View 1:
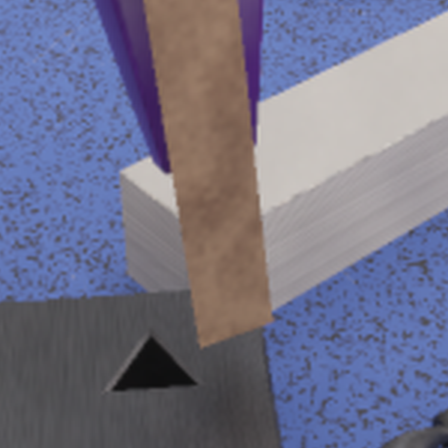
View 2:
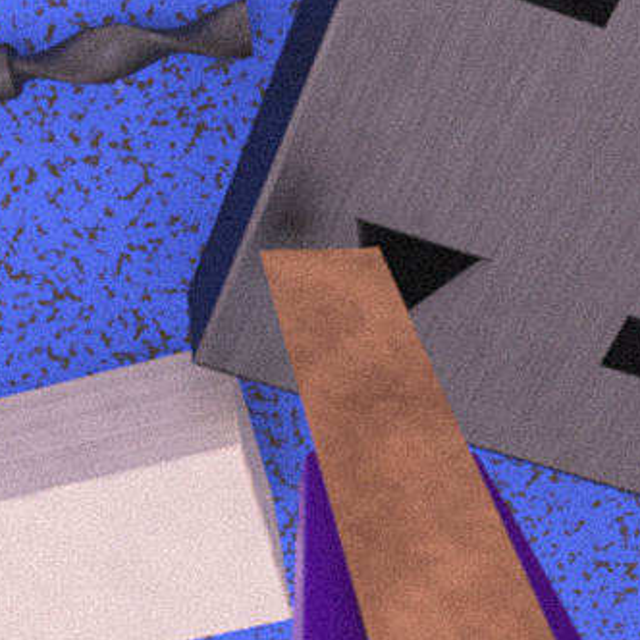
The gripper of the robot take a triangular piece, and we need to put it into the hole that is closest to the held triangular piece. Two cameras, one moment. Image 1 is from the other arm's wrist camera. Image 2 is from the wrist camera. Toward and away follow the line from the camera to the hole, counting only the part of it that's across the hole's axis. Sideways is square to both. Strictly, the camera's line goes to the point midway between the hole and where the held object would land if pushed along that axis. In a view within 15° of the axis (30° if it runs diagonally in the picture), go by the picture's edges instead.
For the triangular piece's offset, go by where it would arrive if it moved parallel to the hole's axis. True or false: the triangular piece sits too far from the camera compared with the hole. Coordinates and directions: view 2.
False
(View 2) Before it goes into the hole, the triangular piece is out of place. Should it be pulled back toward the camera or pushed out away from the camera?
Pushed out
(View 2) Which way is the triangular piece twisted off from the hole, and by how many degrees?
Counterclockwise, 18°
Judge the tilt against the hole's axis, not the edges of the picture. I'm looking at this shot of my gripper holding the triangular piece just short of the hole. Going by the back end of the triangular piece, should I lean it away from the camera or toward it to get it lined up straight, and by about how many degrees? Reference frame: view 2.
Toward the camera, 8°
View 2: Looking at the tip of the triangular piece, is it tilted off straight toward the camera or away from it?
Toward
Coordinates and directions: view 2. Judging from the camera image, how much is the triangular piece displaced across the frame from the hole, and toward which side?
14.2 mm toward the left
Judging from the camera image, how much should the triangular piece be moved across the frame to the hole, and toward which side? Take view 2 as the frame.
14.2 mm toward the right
